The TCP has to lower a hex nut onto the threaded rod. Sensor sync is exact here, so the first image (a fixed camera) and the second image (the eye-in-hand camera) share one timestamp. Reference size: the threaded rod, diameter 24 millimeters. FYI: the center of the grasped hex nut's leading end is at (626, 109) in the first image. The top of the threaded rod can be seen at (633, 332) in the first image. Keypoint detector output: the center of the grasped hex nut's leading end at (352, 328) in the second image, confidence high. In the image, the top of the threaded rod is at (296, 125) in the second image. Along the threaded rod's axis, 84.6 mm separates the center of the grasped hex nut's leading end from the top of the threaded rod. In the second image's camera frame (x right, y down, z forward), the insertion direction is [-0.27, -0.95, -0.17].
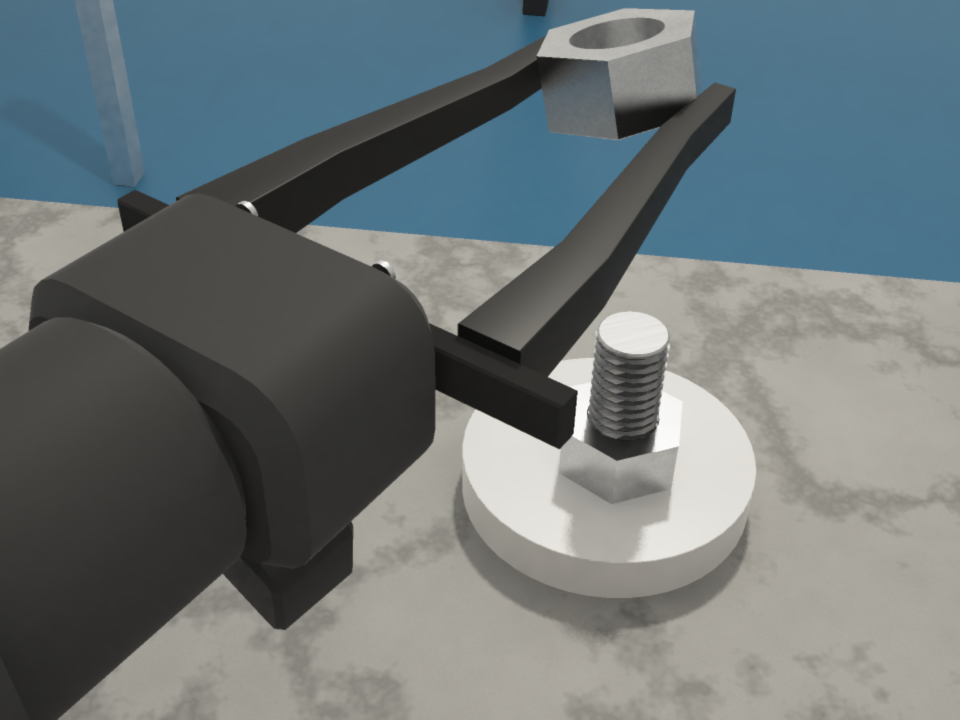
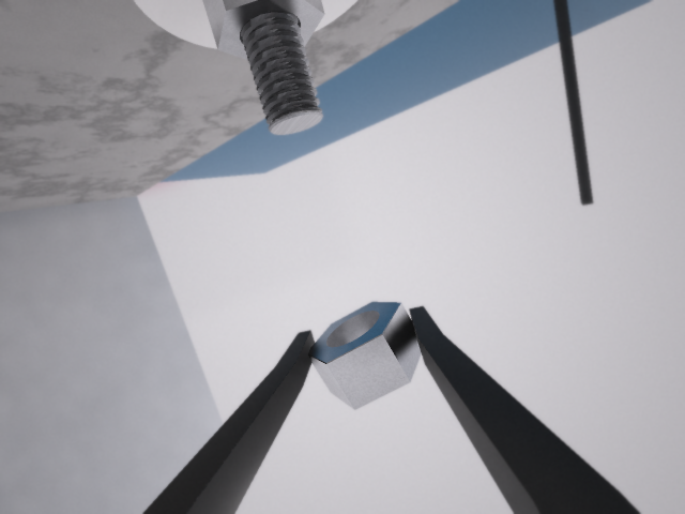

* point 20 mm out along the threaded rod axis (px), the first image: (640, 281)
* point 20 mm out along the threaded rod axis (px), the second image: (310, 173)
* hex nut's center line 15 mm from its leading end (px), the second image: (370, 358)
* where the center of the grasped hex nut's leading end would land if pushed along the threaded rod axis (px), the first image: (600, 356)
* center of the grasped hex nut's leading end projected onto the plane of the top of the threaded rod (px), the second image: (291, 112)
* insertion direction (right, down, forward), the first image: [-0.02, 0.77, 0.64]
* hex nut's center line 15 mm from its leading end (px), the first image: (619, 53)

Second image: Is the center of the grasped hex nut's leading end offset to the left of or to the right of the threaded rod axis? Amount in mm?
left, 0.5 mm

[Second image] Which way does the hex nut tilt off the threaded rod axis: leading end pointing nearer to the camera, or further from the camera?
further

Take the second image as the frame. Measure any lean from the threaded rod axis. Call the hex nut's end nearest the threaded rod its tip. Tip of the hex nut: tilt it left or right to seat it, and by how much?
Right by 14.6°

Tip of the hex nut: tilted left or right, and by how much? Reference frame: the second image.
Left by 14.6°
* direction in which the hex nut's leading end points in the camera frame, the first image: [0.19, 0.85, 0.50]

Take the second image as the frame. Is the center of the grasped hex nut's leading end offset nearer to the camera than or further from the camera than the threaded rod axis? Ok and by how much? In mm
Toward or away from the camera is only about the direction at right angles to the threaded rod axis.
nearer, 16.7 mm

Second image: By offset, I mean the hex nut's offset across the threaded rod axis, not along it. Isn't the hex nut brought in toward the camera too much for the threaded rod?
Yes

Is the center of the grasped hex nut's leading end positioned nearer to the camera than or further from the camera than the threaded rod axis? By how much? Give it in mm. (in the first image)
nearer, 13.9 mm

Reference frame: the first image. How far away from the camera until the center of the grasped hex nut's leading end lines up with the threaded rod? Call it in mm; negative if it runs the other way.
13.9

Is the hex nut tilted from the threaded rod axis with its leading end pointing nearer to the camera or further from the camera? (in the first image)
nearer

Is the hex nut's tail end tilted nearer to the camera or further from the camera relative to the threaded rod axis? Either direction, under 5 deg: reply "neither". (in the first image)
further
